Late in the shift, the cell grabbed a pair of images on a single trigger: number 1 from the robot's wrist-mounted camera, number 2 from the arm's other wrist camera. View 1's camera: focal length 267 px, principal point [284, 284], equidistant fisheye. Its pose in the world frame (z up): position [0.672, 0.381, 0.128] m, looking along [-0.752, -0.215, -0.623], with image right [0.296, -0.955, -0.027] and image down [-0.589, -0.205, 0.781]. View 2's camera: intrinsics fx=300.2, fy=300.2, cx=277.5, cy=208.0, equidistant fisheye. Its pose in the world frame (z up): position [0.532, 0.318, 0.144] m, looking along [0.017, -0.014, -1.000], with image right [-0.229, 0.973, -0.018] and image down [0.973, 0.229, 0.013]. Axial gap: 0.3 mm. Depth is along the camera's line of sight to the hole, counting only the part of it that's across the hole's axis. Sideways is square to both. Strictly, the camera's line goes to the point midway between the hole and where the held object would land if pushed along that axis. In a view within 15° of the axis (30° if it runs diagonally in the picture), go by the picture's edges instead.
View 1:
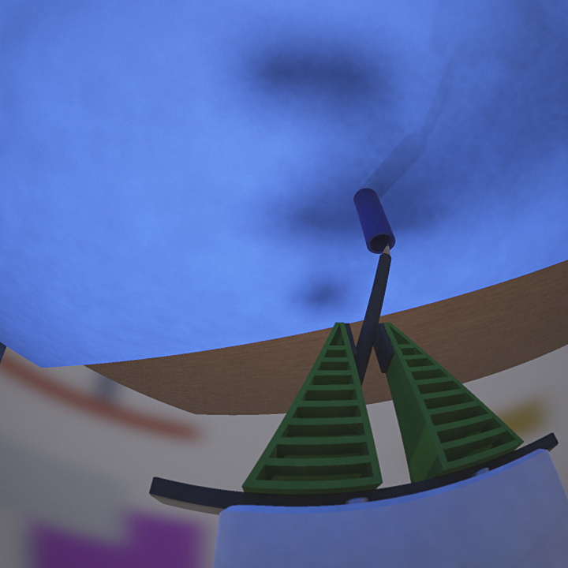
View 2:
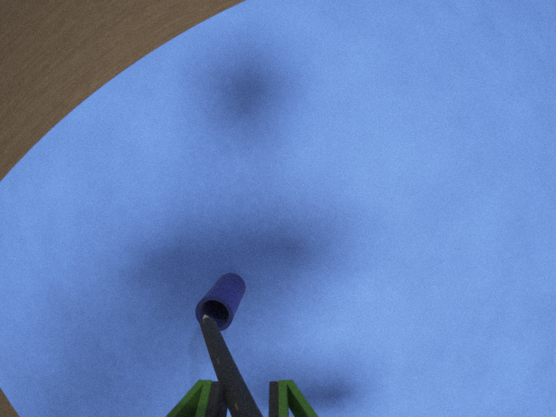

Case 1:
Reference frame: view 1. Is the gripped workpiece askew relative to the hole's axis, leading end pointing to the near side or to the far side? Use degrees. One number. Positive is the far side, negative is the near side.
+12
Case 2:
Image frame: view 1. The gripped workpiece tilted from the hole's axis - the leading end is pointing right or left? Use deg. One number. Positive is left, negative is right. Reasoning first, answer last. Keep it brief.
Leading end at [388, 244]
50 mm back along its center line: [374, 307]
If it were straight, that would be at [409, 314]
The difference has a component of 31.6 px left
At about 2.02 px/mm, that's 31.6 / 2.02 = 15.6 mm
Its back end leans asin(15.6 / 50) = 18° that way, so its leading end points right
Answer: -18
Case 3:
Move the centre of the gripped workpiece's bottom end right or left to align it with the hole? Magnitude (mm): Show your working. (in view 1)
Leading end at [388, 244], hole at [381, 243]
Gap along the axis ≈ 0.3 mm
Pushed straight in, it lands at [388, 243]
Its miss has a component of 6.4 px right
Scale that way ≈ 1.61 px/mm
Offset = 6.4 / 1.61 = 4.0 mm
Answer: 4.0 mm left
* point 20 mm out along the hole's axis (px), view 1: [388, 268]
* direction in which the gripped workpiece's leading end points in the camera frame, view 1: [0.39, -0.71, 0.58]
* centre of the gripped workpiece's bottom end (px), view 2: [204, 314]
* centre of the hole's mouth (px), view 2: [213, 314]
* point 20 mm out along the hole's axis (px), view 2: [203, 331]
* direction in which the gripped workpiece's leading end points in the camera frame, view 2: [-0.35, 0.00, 0.94]
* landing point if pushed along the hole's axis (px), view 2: [204, 314]
